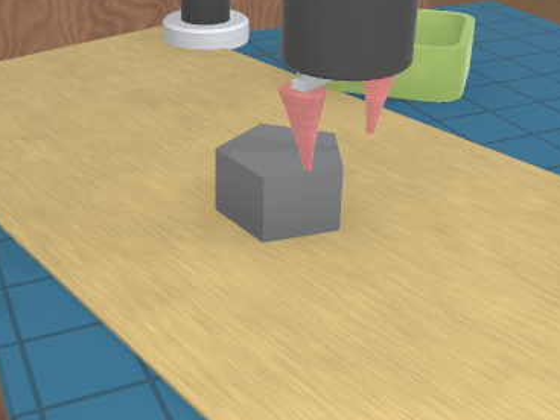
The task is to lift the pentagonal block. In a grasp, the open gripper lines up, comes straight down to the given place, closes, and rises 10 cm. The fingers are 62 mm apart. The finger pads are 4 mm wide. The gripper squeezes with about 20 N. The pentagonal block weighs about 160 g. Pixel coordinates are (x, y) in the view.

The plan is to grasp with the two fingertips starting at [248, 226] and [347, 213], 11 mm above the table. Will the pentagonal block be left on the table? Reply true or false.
false
